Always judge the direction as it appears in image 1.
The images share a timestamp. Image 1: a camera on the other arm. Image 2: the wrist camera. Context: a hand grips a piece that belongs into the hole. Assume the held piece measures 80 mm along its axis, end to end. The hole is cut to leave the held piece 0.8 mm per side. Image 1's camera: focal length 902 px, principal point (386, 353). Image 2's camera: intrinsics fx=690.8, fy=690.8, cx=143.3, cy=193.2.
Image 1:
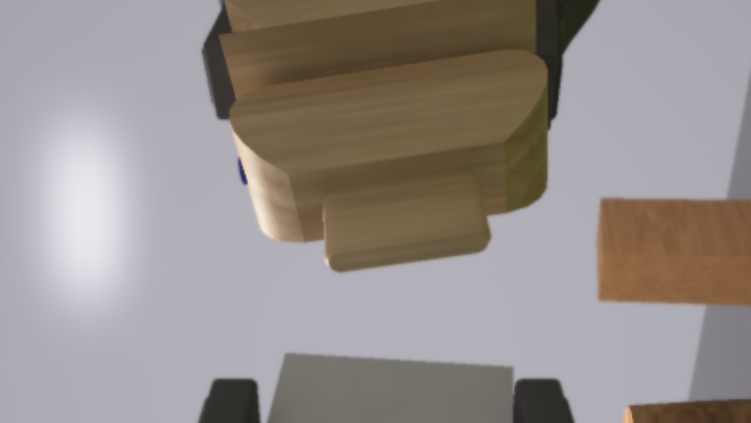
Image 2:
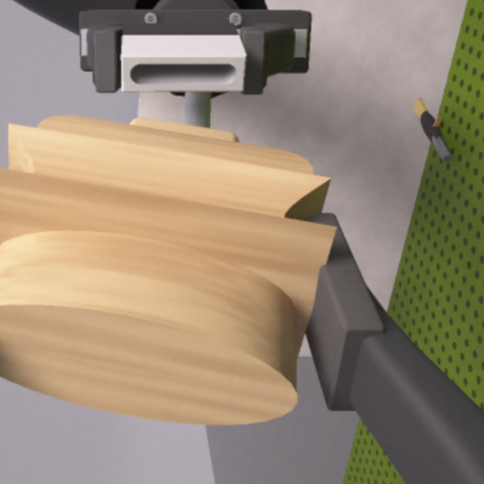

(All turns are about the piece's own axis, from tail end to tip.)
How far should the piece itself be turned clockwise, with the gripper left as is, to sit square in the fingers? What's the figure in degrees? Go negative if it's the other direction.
6
